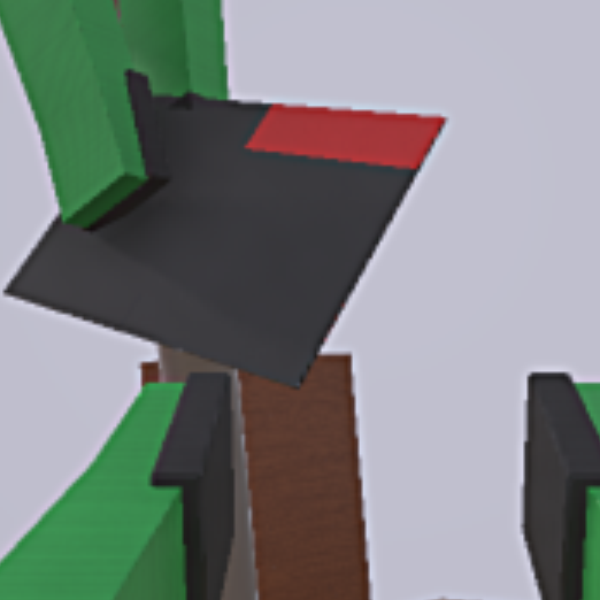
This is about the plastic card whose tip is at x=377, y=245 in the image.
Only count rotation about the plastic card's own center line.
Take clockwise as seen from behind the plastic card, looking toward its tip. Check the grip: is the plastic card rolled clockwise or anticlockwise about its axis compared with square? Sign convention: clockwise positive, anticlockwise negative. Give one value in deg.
-24.7
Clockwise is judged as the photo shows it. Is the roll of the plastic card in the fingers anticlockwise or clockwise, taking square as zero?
Clockwise
